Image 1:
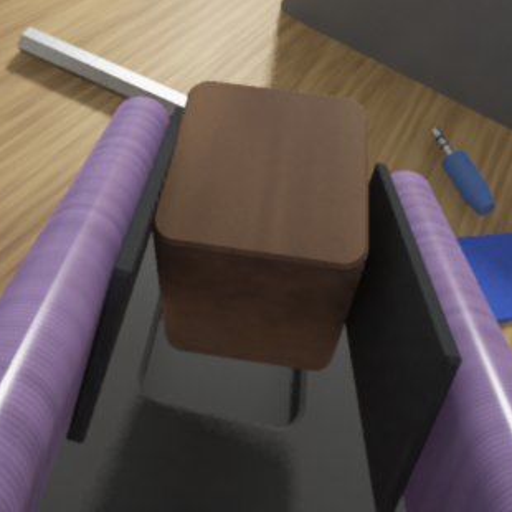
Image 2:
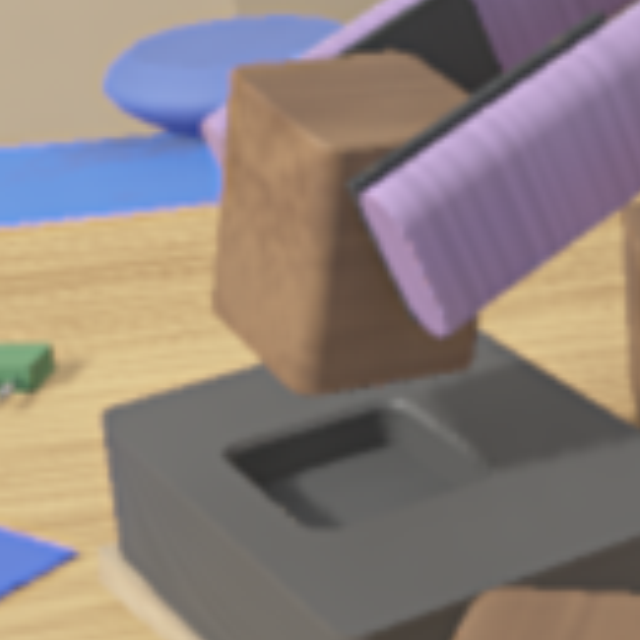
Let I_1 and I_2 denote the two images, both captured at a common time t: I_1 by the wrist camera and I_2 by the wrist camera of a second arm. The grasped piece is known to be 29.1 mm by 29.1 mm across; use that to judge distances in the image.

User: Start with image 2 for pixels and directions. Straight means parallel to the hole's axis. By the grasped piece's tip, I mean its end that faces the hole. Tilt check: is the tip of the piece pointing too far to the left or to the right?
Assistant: left
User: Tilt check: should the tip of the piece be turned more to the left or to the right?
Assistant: right
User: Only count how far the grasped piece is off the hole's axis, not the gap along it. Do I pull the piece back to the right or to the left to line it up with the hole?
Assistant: right
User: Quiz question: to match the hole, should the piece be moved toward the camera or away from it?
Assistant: Toward it
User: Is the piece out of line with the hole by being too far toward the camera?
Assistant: No
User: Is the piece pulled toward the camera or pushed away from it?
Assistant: pushed
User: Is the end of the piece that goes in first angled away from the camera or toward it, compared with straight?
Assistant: away
